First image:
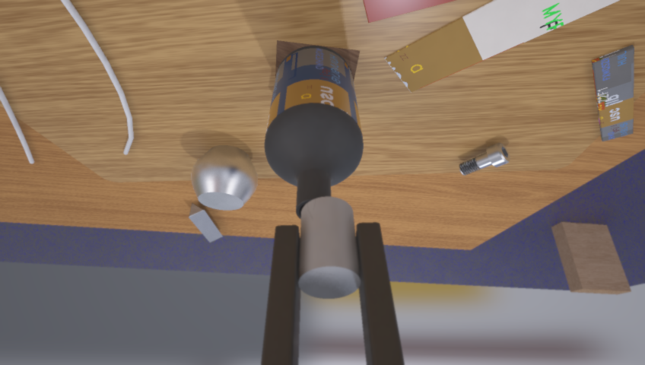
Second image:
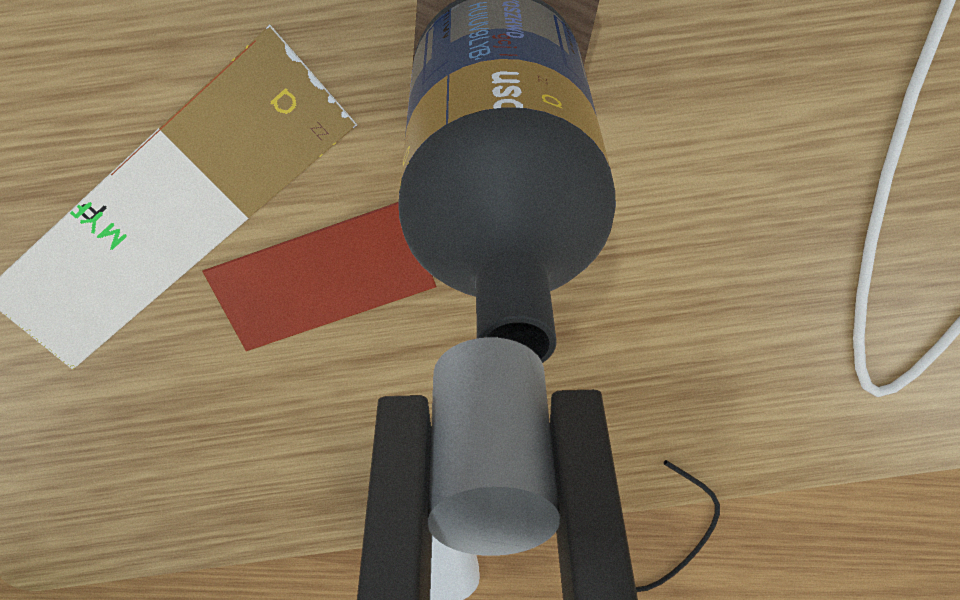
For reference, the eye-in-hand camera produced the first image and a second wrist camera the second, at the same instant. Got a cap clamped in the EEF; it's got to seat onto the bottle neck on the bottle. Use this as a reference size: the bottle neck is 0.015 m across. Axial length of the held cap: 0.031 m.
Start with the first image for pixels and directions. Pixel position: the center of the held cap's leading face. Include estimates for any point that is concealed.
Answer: [327, 214]
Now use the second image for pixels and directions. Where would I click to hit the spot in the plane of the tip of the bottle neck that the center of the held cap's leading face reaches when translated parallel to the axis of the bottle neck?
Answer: [488, 358]
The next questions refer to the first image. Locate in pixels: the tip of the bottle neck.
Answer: [313, 212]
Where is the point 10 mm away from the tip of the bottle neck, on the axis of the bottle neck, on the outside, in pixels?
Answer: [313, 231]
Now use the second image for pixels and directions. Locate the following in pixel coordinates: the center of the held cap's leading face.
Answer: [488, 374]
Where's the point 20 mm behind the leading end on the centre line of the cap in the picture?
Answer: [491, 465]
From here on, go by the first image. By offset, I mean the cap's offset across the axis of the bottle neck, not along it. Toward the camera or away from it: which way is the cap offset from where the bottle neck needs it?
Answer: Toward
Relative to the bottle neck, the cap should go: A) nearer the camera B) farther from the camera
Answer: B
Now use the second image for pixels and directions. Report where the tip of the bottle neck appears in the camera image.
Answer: [516, 345]
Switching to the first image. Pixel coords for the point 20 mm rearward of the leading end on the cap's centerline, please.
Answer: [328, 256]
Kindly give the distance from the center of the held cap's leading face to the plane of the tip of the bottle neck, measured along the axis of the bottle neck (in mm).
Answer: 4.2 mm
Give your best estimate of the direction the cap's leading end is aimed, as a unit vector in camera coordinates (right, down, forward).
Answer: [-0.02, -0.69, 0.72]
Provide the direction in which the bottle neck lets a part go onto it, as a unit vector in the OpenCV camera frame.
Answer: [-0.02, -0.69, 0.72]
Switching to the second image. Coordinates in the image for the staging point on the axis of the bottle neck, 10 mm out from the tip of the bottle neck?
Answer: [519, 386]
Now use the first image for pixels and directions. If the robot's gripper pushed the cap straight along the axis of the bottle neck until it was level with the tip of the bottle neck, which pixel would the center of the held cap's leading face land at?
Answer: [326, 206]
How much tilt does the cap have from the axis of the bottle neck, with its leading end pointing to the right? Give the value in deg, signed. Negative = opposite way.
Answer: 0
